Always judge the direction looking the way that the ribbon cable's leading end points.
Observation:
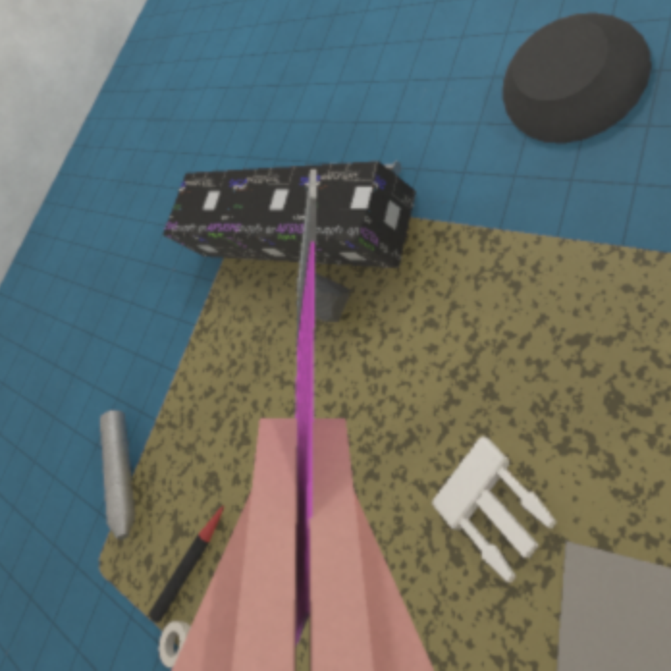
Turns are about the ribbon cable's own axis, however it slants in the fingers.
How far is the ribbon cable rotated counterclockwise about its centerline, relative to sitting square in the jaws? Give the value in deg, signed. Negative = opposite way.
-3
